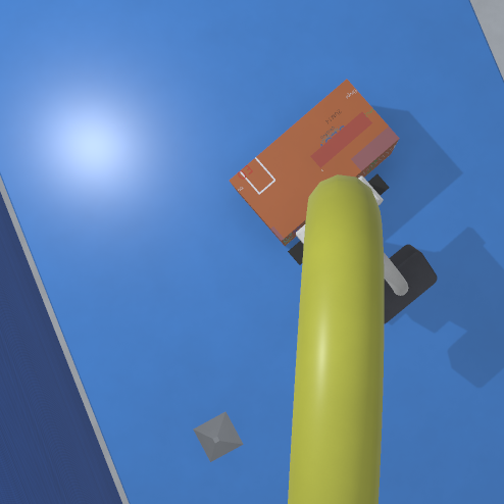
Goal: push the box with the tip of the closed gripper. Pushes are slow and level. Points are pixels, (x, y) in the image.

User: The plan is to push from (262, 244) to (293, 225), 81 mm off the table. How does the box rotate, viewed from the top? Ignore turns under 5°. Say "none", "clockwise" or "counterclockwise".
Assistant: counterclockwise
